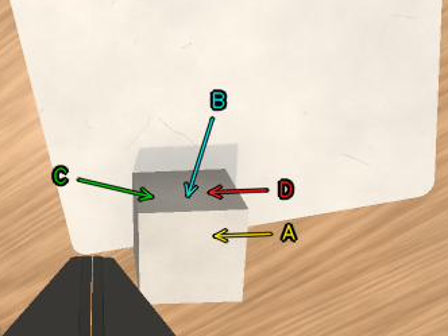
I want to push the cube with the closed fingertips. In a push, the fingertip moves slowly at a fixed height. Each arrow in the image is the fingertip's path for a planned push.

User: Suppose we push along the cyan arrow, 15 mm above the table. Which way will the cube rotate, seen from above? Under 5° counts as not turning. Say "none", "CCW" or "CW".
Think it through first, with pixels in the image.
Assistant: The push goes from [212, 118] to [187, 195].
In the image, it goes mostly down.
The center of mass is at [184, 233]. Projected to the push's height, it's at [180, 222].
The push's line passes through the center of mass.
Pushing down, through the center of mass, slides it with almost no turn.
Answer: none
